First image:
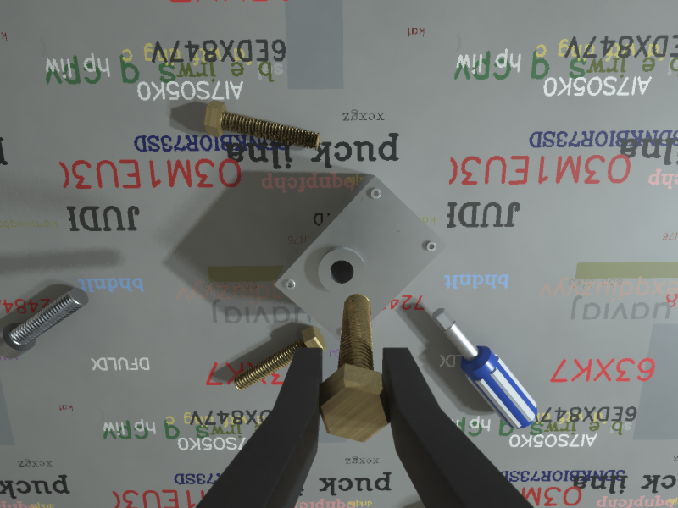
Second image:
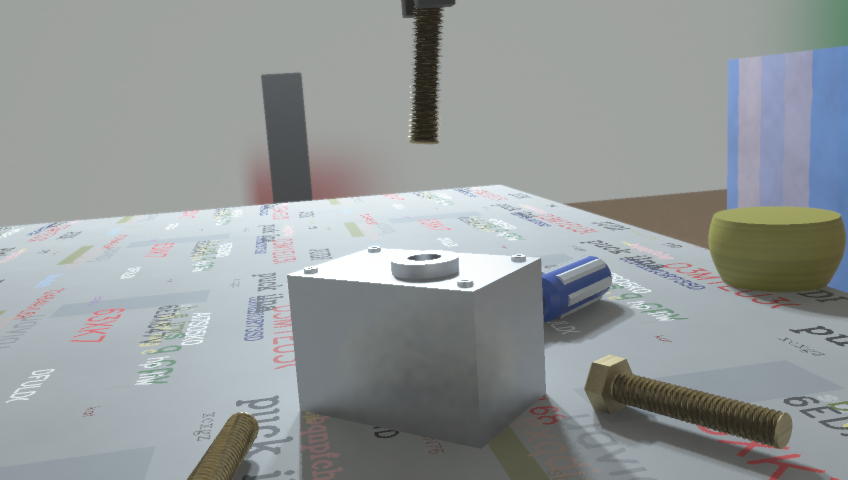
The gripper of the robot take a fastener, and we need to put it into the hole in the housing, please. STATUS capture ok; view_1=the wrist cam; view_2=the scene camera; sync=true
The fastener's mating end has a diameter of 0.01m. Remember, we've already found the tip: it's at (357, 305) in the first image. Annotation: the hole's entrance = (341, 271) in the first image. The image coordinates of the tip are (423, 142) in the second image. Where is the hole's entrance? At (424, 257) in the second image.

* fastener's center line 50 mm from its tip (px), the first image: (354, 391)
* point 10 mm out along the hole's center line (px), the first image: (341, 278)
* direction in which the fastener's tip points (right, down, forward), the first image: [0.06, -0.30, 0.95]
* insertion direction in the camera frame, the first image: [0.00, -0.22, 0.98]
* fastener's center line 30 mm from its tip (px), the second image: (427, 44)
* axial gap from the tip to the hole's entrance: 35 mm
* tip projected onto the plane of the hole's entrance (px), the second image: (430, 253)
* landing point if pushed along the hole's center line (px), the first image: (353, 278)

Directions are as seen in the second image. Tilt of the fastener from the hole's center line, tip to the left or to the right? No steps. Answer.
left

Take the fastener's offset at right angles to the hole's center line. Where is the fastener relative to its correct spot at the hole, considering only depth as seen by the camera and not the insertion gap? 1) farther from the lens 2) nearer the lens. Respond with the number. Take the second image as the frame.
1

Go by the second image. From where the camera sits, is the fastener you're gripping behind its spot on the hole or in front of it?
Behind

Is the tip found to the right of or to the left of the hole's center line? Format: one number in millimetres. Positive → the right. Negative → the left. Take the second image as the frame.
2

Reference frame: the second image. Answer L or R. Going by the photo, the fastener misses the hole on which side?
R

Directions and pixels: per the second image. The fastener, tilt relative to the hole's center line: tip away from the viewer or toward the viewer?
away

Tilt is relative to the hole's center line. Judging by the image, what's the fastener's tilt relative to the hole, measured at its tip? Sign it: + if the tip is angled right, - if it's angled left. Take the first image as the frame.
4°
